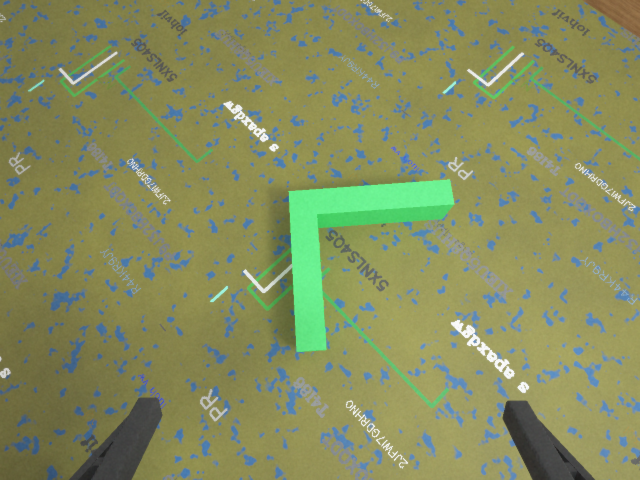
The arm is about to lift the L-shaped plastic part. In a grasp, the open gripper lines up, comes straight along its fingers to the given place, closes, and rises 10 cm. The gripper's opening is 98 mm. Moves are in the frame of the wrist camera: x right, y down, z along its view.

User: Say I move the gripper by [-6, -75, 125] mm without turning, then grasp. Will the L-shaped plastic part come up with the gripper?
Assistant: No

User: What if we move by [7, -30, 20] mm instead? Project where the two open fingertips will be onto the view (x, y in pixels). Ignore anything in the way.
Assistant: [204, 294] and [495, 294]

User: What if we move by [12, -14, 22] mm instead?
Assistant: [221, 340] and [508, 341]
